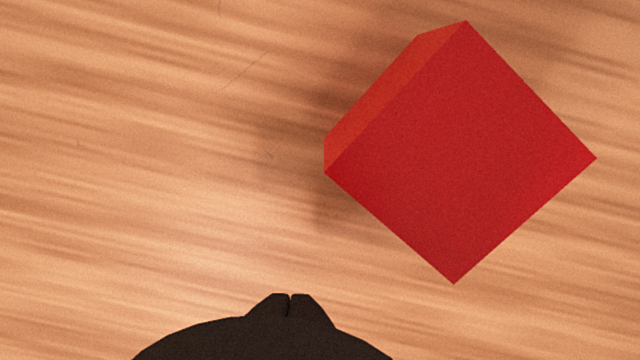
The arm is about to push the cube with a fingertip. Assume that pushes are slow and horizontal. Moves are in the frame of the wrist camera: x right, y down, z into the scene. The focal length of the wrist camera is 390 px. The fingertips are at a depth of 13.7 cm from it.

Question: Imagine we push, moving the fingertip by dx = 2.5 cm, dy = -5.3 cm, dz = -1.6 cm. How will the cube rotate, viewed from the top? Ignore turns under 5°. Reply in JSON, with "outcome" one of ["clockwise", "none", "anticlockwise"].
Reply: {"outcome": "clockwise"}
